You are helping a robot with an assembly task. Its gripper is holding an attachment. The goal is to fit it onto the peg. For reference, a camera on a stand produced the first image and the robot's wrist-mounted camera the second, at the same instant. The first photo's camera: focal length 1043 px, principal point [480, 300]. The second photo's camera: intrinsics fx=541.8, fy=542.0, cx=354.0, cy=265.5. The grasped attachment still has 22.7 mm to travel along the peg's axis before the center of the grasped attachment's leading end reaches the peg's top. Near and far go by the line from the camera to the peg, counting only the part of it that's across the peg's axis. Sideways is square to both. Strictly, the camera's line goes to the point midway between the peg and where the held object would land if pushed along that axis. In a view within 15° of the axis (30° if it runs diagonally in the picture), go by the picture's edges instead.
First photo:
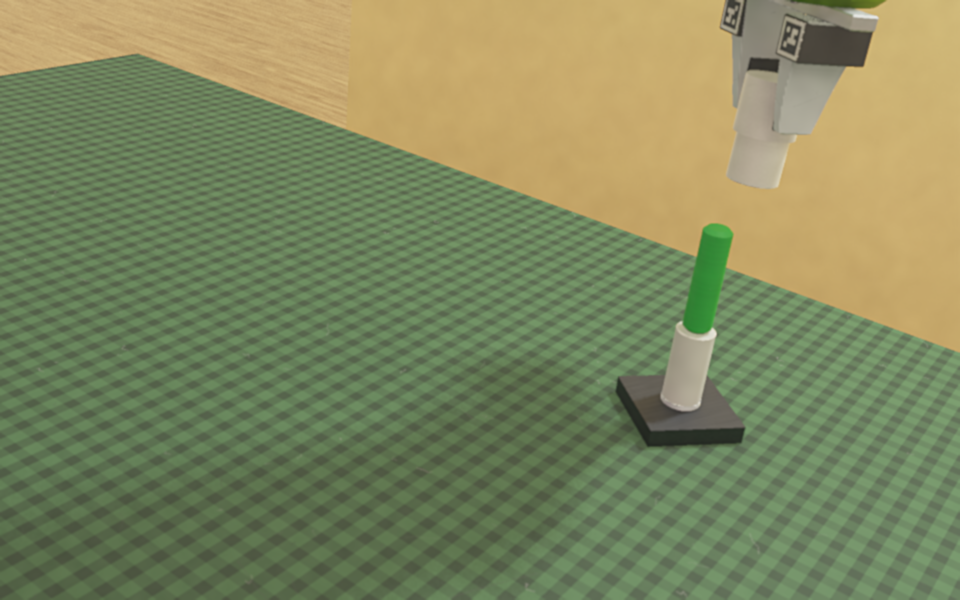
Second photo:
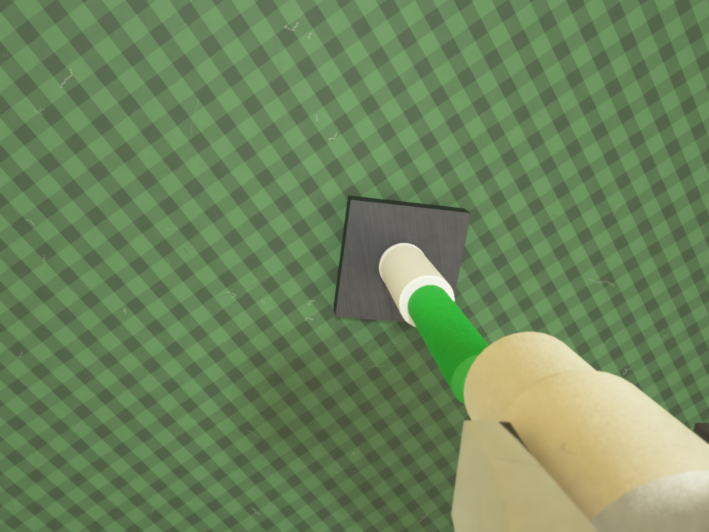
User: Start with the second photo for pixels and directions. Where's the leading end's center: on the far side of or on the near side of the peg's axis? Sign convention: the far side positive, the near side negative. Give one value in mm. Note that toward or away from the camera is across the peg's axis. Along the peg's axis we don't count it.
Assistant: -10.6
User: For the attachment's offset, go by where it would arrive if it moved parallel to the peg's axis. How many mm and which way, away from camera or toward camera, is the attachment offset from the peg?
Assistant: 10.6 mm toward the camera.
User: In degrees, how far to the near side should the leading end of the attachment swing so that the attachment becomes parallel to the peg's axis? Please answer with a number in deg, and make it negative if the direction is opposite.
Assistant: 5
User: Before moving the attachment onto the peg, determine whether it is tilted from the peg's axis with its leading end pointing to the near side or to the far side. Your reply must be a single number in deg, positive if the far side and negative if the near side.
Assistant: 5
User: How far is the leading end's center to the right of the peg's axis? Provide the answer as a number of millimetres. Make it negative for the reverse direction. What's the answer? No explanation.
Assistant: 6.7
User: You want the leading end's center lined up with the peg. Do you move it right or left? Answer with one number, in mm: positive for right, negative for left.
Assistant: -6.7
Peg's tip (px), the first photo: [719, 227]
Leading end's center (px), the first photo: [751, 180]
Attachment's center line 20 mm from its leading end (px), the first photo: [762, 138]
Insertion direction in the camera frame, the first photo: [-0.10, 0.88, 0.46]
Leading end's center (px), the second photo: [522, 387]
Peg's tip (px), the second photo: [482, 384]
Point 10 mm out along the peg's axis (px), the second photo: [497, 407]
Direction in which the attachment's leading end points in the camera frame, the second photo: [-0.08, -0.24, 0.97]
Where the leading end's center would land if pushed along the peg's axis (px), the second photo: [483, 338]
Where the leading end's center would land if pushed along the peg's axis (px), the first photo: [741, 225]
